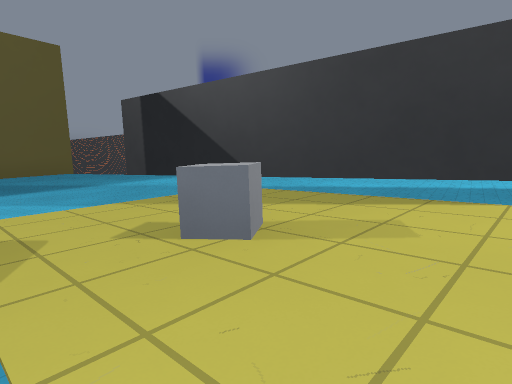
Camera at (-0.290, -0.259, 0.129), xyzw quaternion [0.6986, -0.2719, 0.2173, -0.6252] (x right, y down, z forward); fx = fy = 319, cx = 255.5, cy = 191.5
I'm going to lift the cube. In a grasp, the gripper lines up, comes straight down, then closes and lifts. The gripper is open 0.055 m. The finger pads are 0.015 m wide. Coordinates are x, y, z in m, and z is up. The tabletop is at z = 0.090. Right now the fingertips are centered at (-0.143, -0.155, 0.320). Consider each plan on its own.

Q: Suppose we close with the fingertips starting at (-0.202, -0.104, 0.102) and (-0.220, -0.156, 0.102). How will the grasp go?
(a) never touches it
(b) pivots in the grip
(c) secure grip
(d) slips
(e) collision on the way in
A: e

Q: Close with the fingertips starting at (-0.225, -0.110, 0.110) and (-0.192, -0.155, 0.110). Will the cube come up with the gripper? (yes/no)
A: yes

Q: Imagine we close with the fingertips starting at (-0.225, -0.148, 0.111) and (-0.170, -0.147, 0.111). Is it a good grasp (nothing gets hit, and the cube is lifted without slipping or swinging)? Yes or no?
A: No

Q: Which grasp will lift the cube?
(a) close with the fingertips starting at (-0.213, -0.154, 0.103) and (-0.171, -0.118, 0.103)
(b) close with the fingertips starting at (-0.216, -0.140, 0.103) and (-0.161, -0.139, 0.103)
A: (a)

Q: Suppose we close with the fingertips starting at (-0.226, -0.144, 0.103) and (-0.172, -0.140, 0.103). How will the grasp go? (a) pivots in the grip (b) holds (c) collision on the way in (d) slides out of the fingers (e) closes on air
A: d

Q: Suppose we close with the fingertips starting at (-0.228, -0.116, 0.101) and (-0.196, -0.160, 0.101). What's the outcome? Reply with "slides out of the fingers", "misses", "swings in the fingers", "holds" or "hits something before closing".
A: holds

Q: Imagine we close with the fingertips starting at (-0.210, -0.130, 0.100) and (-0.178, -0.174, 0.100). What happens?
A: A finger hits the cube on the way in.

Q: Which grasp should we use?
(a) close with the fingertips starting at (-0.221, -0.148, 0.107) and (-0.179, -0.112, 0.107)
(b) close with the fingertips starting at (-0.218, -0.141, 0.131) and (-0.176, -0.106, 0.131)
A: (a)

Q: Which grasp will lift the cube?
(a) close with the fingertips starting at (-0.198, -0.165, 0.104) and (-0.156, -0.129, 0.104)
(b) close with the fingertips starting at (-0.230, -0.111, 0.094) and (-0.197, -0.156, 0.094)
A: (b)
